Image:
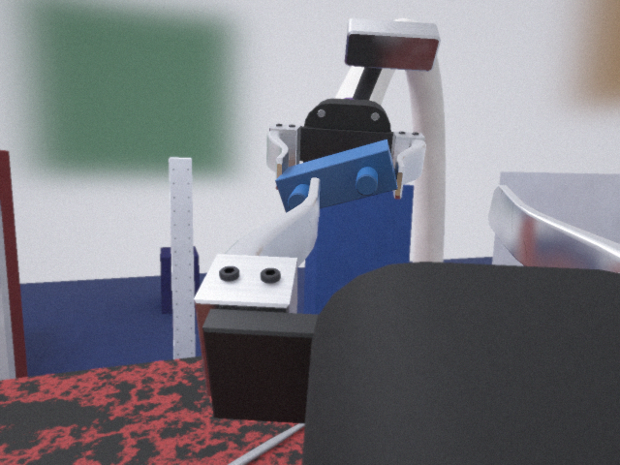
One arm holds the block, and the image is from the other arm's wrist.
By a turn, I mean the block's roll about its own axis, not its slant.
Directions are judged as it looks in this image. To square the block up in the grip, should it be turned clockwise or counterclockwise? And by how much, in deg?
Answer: 20° clockwise

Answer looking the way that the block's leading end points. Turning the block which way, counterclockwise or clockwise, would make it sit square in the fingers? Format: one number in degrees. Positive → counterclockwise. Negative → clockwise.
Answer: 20

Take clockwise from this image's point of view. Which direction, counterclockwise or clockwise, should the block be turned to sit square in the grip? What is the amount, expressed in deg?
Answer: 20° clockwise

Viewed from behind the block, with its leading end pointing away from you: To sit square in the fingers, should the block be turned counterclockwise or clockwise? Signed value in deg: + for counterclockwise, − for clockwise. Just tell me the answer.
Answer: 20

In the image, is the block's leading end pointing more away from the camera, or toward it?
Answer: Toward
